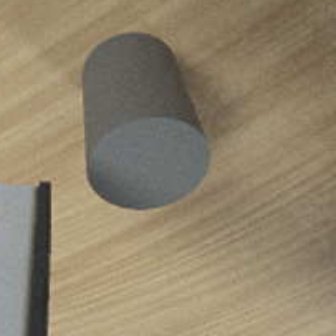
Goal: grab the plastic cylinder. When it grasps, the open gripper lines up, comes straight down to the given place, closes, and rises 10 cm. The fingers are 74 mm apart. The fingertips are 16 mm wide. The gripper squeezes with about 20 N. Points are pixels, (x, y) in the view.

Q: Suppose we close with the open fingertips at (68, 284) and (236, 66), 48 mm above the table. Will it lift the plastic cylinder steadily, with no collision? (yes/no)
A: no
